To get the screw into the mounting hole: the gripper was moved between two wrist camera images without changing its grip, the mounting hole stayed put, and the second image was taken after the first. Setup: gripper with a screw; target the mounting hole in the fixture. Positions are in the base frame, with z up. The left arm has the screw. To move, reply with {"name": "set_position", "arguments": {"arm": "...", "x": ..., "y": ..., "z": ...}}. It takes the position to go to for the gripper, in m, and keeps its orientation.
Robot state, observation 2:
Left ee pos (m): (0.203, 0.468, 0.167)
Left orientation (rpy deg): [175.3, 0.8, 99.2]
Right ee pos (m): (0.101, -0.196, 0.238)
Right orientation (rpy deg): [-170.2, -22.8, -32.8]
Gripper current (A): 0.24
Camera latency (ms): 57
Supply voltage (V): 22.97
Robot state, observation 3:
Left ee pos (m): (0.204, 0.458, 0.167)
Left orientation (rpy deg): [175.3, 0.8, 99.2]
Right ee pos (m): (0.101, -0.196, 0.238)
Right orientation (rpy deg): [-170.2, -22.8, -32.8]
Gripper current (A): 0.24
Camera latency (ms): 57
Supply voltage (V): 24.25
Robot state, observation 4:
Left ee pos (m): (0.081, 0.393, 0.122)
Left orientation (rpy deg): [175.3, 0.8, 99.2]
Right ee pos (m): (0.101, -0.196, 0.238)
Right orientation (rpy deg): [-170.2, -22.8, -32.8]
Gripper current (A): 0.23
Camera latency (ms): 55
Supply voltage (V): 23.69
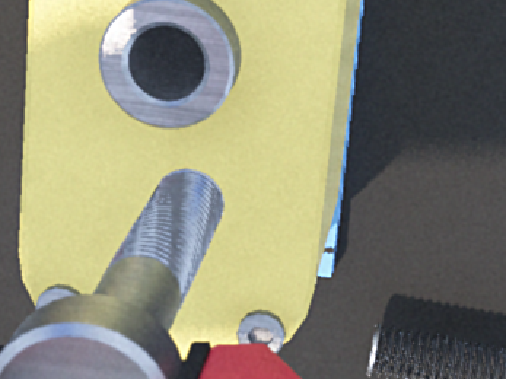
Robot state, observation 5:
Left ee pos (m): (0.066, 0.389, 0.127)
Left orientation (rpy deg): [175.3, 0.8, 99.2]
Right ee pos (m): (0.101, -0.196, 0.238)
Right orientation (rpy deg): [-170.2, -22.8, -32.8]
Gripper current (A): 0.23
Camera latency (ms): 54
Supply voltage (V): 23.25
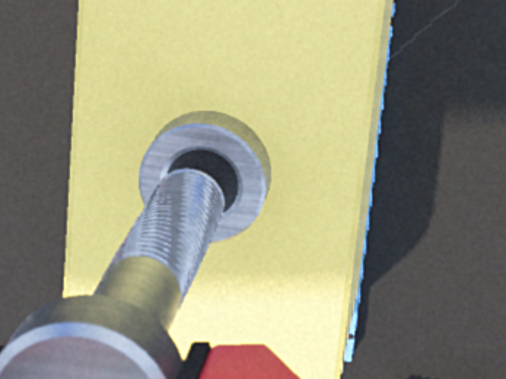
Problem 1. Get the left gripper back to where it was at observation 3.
{"name": "set_position", "arguments": {"arm": "left", "x": 0.204, "y": 0.458, "z": 0.167}}
